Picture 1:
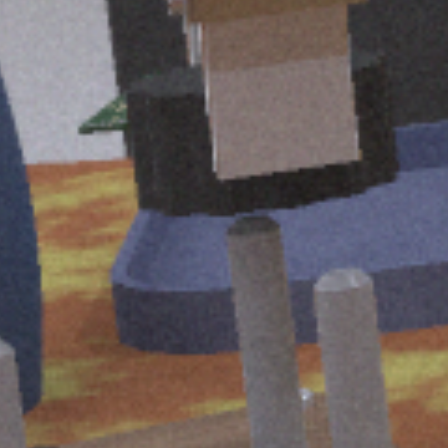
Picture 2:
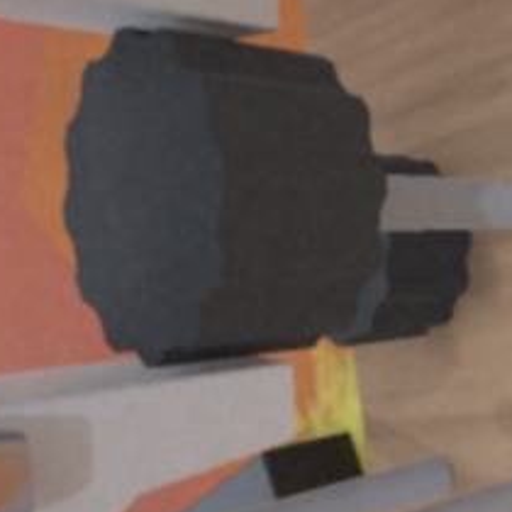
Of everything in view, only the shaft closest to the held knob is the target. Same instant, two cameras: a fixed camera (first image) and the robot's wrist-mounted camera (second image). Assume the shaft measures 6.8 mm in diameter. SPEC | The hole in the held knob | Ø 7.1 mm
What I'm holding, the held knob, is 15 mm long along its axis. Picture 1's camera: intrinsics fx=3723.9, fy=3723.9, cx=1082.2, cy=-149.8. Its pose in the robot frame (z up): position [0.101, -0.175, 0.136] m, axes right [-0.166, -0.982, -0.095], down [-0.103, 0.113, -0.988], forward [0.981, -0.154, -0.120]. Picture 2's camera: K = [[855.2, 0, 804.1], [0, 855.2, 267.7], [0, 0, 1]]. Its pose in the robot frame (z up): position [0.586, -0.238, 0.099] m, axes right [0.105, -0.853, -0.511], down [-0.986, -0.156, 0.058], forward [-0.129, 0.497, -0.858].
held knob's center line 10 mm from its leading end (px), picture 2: [195, 198]
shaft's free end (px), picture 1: [251, 218]
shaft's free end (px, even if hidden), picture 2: [312, 202]
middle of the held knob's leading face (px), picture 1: [270, 189]
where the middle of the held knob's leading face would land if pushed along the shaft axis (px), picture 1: [273, 214]
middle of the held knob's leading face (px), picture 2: [296, 201]
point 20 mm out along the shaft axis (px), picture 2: [102, 200]
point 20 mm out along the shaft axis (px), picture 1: [232, 62]
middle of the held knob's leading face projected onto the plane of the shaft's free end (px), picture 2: [326, 201]
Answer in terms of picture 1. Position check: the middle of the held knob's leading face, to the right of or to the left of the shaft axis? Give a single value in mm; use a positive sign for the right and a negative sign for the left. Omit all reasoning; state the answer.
3
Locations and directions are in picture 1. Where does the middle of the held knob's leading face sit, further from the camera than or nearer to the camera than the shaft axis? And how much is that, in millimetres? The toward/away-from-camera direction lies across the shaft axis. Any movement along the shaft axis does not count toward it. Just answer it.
0 mm
